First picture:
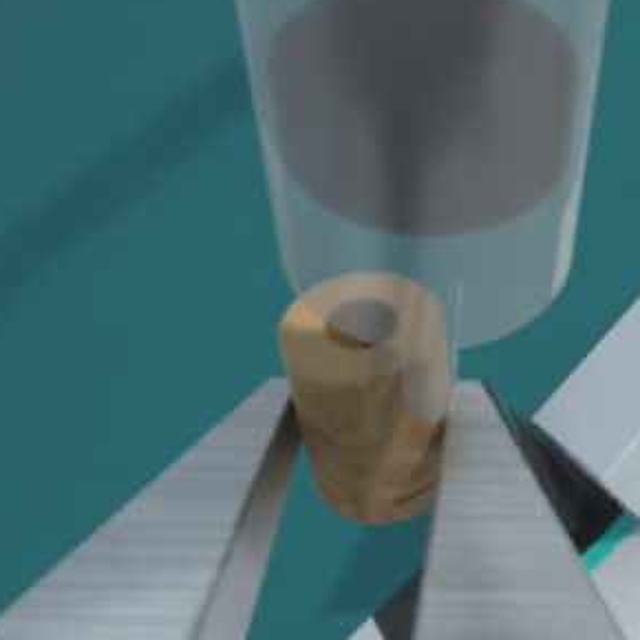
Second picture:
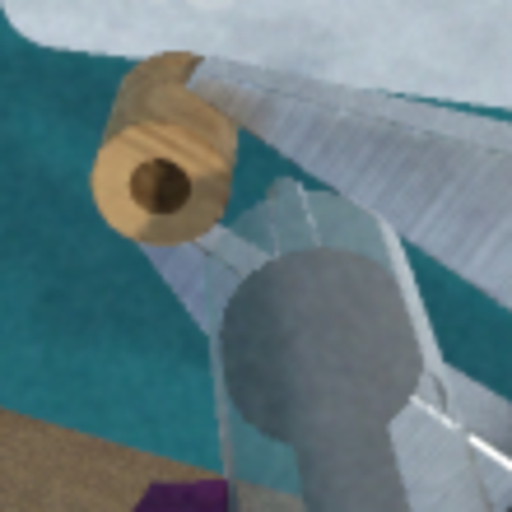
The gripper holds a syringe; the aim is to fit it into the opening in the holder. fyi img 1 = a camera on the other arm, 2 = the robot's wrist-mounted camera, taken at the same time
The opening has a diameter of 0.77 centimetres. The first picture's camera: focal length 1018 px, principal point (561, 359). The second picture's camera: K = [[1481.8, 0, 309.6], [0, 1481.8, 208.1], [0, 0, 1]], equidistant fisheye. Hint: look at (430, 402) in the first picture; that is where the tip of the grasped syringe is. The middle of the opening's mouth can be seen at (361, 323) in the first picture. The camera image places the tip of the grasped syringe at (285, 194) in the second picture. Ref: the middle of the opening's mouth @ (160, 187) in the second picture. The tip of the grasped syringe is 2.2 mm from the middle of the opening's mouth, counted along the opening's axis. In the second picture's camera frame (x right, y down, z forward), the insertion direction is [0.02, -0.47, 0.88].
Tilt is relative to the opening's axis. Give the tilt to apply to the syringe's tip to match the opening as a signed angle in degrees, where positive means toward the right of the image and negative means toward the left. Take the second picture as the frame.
+7.4°

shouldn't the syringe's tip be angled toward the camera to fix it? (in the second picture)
yes

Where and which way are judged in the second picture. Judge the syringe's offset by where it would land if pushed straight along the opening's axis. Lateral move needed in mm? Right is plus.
-15.1 mm

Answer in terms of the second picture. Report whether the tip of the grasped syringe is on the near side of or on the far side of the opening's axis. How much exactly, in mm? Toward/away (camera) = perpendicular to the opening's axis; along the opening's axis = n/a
near side, 2.8 mm
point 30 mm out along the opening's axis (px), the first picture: (317, 58)
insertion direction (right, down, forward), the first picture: [-0.02, 0.70, 0.71]
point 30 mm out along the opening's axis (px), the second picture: (129, 318)
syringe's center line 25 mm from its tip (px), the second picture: (309, 300)
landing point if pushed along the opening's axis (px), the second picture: (286, 185)
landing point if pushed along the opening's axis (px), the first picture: (431, 418)
